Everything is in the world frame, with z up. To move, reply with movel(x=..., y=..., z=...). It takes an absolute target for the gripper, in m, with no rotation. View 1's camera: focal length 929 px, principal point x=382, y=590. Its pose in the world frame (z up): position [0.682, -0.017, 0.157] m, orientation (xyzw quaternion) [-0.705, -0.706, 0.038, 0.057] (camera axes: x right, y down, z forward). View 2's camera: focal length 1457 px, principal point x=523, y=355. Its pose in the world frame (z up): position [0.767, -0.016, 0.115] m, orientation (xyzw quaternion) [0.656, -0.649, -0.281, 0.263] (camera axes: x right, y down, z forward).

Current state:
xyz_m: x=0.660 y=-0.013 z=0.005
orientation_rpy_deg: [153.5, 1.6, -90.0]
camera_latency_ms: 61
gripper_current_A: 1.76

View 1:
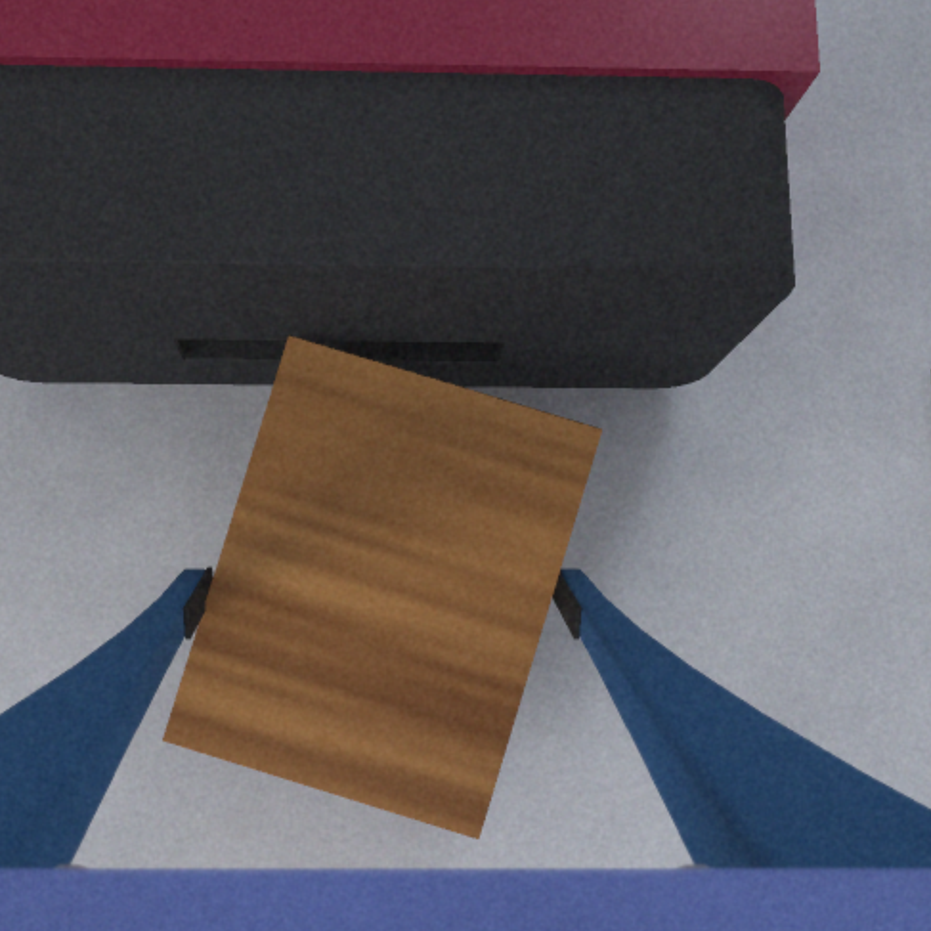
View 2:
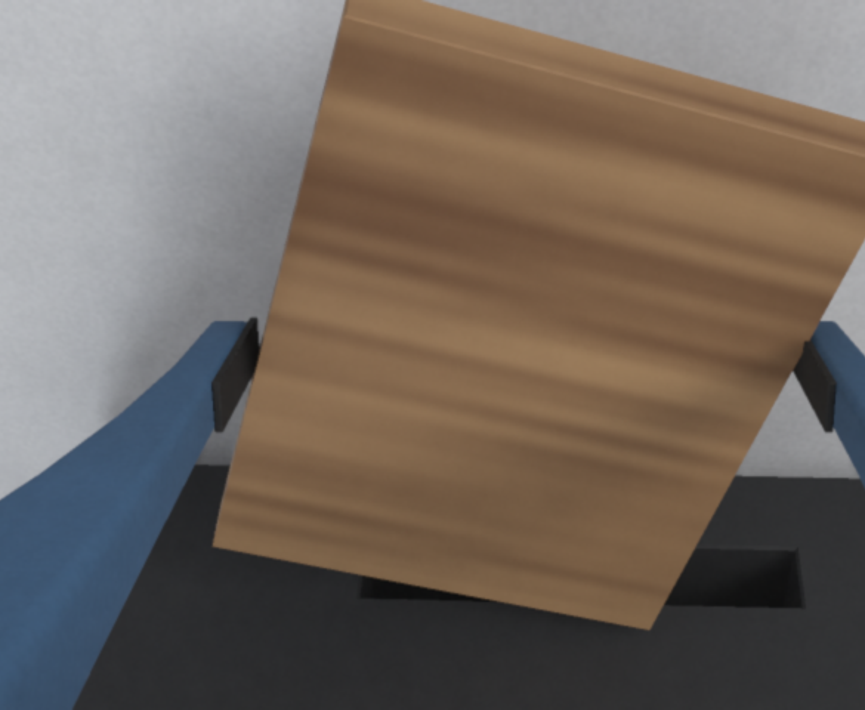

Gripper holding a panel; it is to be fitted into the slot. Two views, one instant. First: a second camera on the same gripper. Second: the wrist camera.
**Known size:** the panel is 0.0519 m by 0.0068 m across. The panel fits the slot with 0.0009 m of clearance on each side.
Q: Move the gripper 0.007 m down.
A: movel(x=0.660, y=-0.013, z=-0.002)
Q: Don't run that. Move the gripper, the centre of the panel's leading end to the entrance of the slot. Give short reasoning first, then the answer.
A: Now at x=0.660 y=-0.013 z=0.005
Move by x=-0.008 y=-0.017 z=-0.006
x: 0.660 - 0.008 = 0.652
y: -0.013 - 0.017 = -0.030
z: 0.005 - 0.006 = -0.001
Final answer: movel(x=0.652, y=-0.030, z=-0.001)
